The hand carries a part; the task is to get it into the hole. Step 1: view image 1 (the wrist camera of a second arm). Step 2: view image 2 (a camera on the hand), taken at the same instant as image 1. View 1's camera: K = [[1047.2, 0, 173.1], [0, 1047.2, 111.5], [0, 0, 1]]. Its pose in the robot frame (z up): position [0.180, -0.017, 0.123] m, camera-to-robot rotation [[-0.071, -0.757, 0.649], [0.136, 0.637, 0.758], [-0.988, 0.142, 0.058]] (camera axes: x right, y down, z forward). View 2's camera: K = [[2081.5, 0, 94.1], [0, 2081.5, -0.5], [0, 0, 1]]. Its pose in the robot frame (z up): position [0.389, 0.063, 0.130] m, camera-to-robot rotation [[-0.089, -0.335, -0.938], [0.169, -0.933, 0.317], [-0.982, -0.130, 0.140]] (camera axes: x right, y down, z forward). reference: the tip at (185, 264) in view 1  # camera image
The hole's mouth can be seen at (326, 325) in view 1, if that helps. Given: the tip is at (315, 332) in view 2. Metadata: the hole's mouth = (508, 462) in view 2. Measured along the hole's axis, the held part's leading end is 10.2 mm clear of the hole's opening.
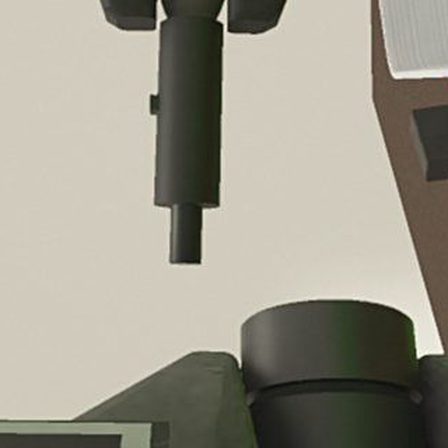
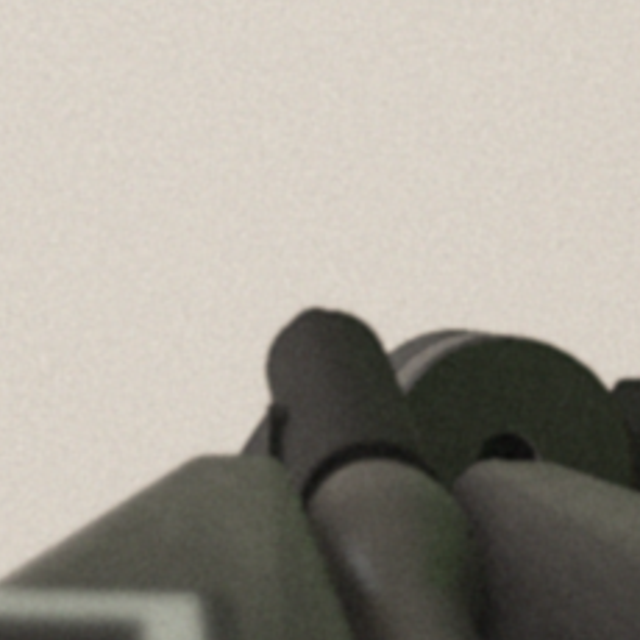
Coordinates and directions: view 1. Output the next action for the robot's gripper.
Tilt the part's rear end 2 degrees to the left and 17 degrees further from the camera, pivoting on its tip. Move the part 16 mm to the right and 8 mm nearer to the camera. Then push it straight in.

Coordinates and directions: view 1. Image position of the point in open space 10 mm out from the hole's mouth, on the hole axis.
(320, 238)

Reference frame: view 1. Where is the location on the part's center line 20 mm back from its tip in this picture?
(189, 100)

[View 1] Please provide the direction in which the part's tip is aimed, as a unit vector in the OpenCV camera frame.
[-0.03, 0.98, -0.20]

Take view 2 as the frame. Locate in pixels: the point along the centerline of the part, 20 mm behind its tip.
(350, 444)

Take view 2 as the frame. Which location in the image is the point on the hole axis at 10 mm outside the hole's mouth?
(535, 475)

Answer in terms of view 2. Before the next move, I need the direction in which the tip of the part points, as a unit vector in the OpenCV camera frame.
[0.00, -0.17, 0.99]

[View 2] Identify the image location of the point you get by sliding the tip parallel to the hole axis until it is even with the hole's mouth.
(302, 329)

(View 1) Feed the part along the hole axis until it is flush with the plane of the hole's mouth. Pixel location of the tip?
(184, 348)
